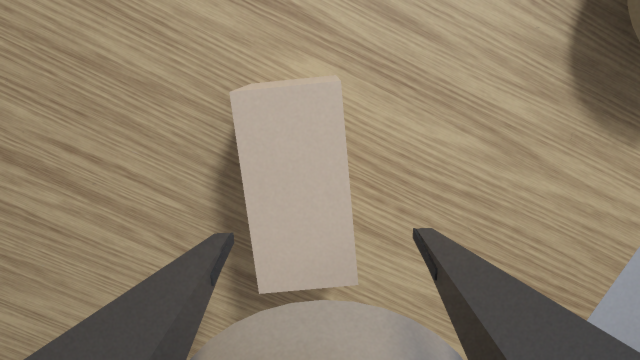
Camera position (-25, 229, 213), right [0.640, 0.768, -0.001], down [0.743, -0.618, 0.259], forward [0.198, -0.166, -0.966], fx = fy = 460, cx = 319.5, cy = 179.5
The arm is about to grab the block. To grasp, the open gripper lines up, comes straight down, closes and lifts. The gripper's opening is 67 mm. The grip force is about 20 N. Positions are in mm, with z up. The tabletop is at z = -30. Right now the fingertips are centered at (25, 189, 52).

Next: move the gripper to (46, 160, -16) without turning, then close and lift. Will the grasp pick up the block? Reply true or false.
true

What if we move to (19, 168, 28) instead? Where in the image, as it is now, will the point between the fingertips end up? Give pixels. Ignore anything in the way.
(277, 233)

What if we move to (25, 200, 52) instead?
(346, 216)

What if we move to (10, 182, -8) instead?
(292, 175)

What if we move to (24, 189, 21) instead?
(320, 206)
